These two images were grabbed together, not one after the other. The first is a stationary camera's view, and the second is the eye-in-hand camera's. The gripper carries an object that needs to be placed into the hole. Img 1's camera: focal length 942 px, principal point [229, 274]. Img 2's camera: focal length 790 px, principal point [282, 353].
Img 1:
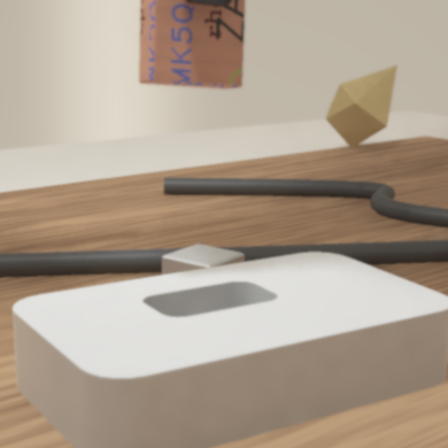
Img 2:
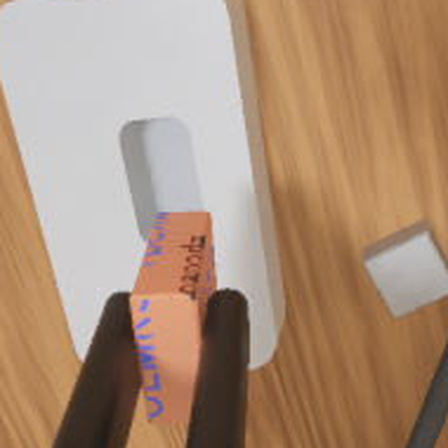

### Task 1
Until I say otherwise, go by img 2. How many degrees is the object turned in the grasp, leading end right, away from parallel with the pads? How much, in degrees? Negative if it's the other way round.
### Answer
0
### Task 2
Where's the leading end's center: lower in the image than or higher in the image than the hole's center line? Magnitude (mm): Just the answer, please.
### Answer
Lower, 1.6 mm
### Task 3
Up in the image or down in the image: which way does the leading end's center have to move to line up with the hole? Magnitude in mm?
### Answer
Up, 1.6 mm
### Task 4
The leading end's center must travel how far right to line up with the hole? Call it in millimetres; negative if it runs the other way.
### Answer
-16.0
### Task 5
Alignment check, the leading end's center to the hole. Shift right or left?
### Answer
Left
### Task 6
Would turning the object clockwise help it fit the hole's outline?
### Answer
No.
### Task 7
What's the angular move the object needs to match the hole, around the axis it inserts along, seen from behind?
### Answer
6 degrees counterclockwise
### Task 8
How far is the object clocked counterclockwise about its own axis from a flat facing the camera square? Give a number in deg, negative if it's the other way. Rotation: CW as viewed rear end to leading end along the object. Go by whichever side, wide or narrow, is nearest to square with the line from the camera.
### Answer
15
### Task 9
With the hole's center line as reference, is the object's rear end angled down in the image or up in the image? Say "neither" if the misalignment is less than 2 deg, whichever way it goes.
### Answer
Down
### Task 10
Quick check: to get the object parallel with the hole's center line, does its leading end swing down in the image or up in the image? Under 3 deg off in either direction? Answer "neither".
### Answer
Down
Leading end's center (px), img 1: [190, 85]
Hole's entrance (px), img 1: [210, 298]
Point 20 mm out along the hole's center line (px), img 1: [212, 207]
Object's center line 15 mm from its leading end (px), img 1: [192, 14]
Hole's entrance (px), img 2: [163, 184]
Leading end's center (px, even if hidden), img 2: [189, 270]
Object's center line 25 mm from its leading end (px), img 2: [173, 351]
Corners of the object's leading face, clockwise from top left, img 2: [159, 214], [208, 212], [217, 322], [172, 323]
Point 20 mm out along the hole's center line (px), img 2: [136, 213]
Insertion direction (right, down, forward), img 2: [0.13, -0.47, 0.88]
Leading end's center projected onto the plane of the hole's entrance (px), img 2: [237, 195]
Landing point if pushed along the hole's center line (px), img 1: [189, 276]
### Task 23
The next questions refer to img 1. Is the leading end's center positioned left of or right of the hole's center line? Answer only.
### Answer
Left
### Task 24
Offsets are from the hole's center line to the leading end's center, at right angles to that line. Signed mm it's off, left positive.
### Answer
4.8 mm
